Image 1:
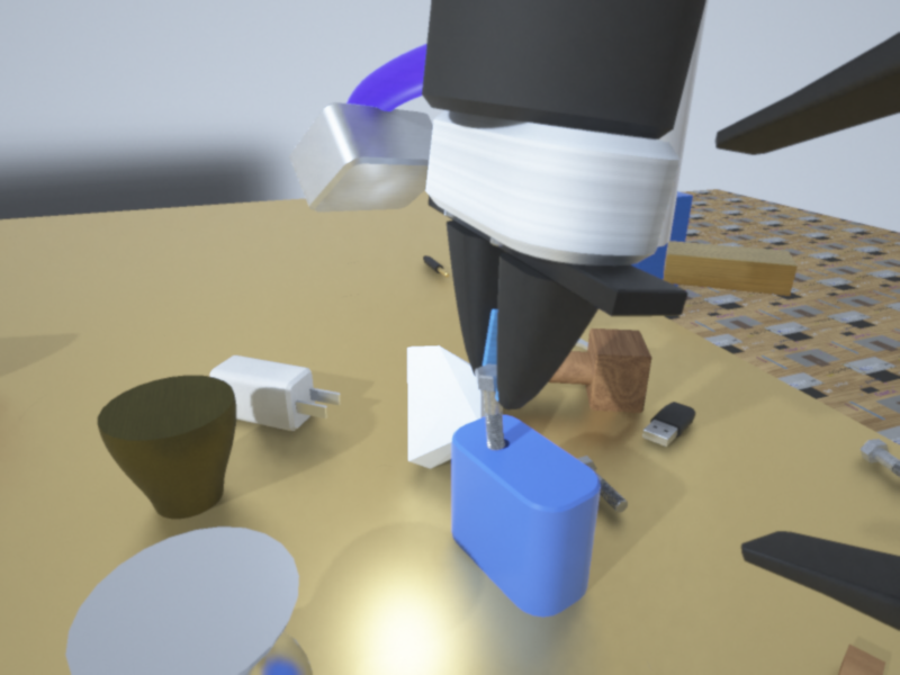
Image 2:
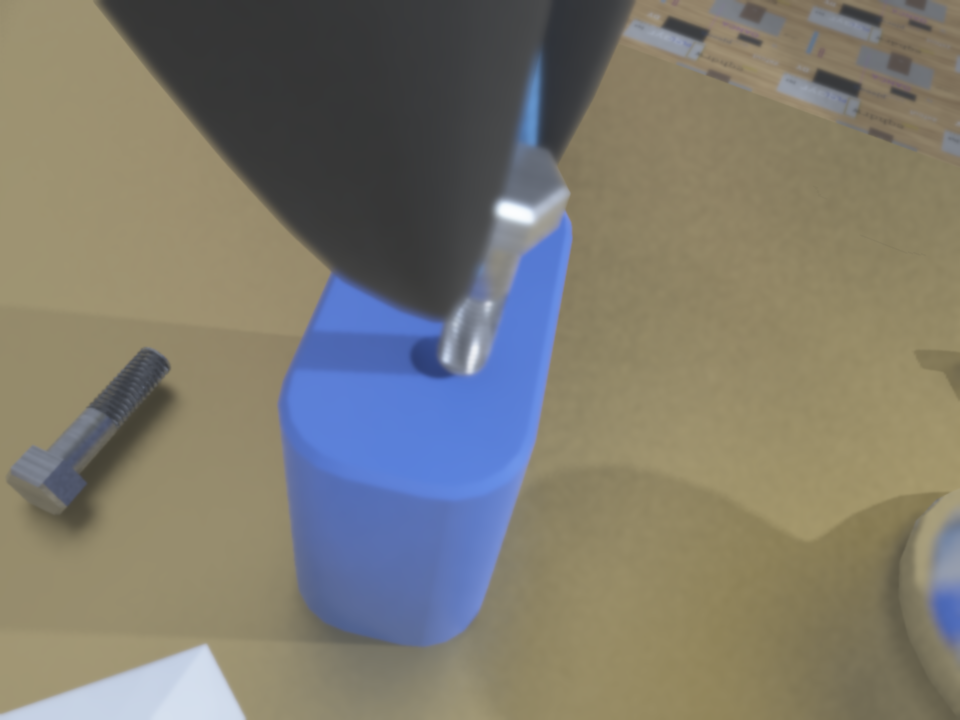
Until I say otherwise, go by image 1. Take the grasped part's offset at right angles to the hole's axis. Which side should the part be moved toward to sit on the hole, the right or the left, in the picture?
right
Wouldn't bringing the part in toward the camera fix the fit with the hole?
No
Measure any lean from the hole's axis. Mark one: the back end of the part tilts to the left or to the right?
left
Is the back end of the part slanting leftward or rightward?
It slants leftward.
